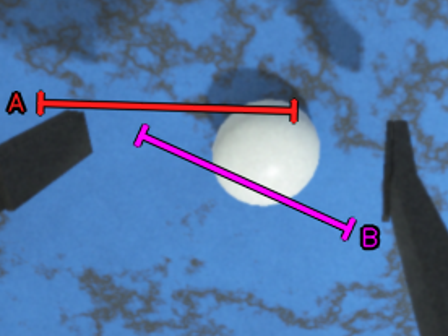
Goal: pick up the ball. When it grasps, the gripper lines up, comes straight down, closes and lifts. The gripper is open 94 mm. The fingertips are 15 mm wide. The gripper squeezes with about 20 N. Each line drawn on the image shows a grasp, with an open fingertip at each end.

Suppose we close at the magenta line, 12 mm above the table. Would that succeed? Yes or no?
No
